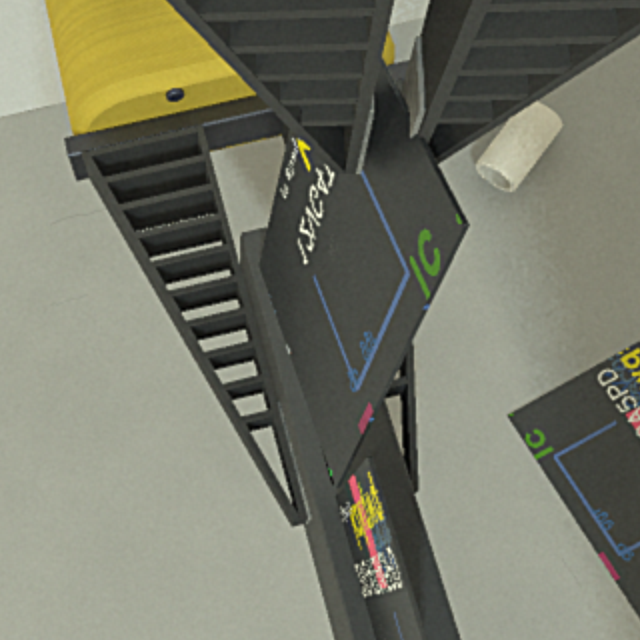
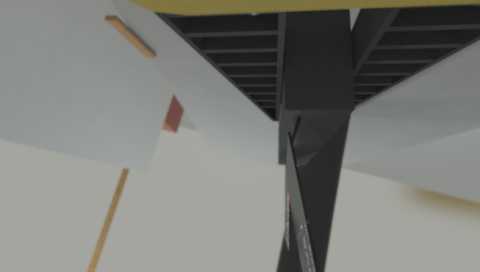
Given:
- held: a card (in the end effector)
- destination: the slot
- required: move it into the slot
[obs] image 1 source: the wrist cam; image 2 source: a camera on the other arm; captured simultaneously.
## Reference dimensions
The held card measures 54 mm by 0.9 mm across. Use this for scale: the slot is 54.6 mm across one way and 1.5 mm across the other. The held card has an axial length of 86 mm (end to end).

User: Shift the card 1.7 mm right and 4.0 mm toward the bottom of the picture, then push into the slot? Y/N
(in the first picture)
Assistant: No. That move goes the wrong way. Swing the card's rear end 7° left and 15° toward the bottom of the picture, pivoting on its tip. Shift the card 1.7 mm right and 4.0 mm toward the top of the picture. Then guide it straight in.
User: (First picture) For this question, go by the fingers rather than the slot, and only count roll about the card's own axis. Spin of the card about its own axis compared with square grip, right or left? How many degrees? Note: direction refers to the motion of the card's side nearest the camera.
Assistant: right, 17°
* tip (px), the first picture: [296, 368]
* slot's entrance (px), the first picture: [300, 361]
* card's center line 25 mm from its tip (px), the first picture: [316, 305]
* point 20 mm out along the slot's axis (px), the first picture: [306, 337]
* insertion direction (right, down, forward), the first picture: [0.04, 0.40, 0.91]
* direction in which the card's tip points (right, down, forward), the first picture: [-0.07, 0.62, 0.78]
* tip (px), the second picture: [287, 160]
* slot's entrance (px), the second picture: [294, 135]
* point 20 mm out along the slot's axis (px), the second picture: [294, 182]
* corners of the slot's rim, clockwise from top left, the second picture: [297, 117], [302, 117], [291, 147], [289, 147]
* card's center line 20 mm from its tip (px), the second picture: [296, 206]
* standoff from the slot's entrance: 10.2 mm
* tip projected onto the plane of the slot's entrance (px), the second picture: [287, 137]
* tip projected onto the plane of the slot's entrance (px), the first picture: [293, 379]
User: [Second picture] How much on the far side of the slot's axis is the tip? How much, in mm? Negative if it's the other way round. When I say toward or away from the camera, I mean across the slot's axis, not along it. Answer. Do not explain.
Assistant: 3.4
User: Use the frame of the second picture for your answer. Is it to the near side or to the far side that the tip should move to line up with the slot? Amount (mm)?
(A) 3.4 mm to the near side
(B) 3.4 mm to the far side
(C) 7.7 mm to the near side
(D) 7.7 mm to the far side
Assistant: A
